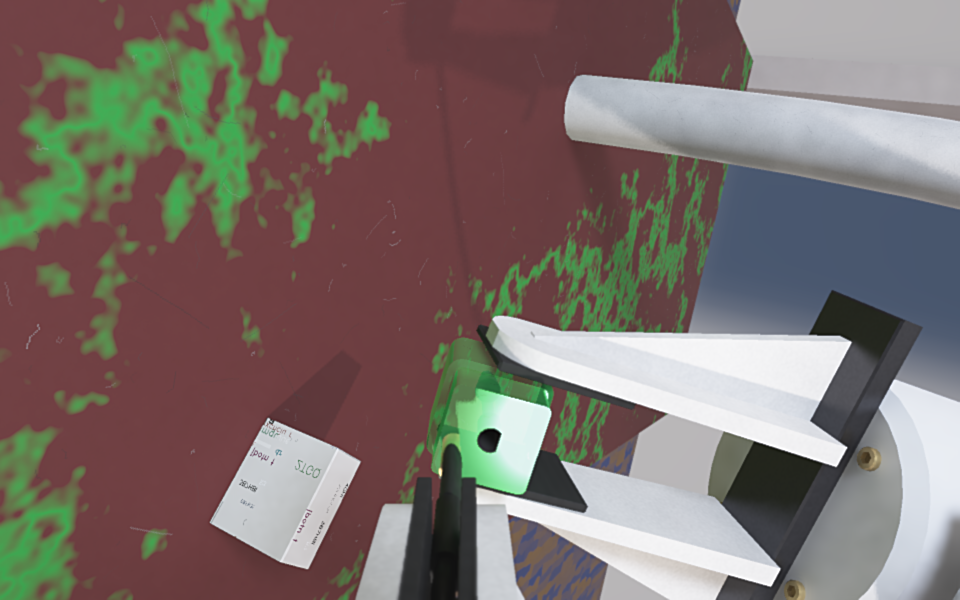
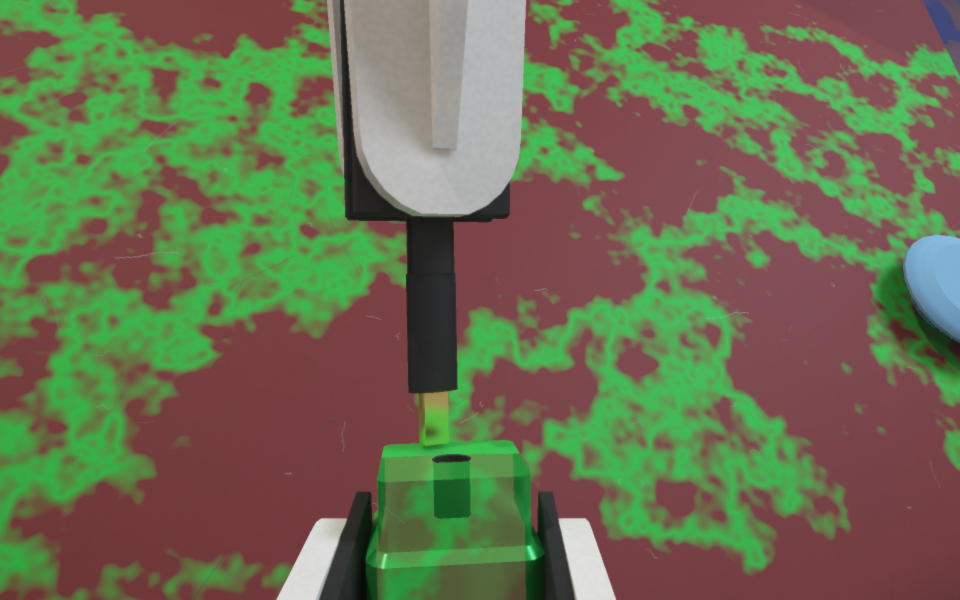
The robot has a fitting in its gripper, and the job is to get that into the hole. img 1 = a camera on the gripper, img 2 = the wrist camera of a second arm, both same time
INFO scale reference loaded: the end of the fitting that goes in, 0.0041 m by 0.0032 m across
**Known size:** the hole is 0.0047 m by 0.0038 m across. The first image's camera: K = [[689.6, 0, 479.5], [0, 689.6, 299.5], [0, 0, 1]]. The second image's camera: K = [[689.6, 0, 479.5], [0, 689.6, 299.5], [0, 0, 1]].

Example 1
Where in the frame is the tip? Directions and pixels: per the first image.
[453, 443]

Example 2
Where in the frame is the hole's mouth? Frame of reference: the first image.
[490, 440]

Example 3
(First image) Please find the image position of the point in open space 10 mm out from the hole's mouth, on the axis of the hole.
[491, 467]

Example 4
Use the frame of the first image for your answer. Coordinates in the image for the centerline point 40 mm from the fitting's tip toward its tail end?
[444, 589]

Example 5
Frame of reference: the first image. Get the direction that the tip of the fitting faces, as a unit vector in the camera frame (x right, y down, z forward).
[-0.01, -0.25, 0.97]

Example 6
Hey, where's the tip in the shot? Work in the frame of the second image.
[434, 442]

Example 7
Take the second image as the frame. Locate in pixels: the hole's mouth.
[451, 458]

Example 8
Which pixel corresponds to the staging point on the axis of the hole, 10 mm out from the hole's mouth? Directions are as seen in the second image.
[449, 380]

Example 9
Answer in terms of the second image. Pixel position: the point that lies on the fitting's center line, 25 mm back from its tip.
[430, 259]

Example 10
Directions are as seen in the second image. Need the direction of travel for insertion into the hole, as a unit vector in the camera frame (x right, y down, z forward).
[0.02, 1.00, 0.03]

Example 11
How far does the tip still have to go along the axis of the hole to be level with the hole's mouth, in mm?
1 mm

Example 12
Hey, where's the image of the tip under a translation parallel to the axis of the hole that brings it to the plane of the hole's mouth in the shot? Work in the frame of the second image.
[434, 447]

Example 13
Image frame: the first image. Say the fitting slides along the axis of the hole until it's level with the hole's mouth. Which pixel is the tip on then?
[453, 441]

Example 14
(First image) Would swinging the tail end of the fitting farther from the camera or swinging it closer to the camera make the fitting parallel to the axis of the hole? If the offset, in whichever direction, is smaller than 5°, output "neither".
neither

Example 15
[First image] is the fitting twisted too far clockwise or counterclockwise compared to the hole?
counterclockwise

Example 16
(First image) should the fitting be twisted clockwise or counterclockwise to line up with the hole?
clockwise

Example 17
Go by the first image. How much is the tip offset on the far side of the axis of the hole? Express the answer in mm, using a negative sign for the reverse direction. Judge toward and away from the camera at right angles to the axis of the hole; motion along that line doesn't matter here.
0

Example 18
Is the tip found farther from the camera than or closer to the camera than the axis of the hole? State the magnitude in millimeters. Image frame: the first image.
0 mm

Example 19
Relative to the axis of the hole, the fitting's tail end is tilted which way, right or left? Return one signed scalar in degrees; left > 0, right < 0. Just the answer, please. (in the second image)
0.0

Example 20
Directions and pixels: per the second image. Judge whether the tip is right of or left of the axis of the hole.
left

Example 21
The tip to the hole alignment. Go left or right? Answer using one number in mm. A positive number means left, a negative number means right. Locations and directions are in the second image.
-2
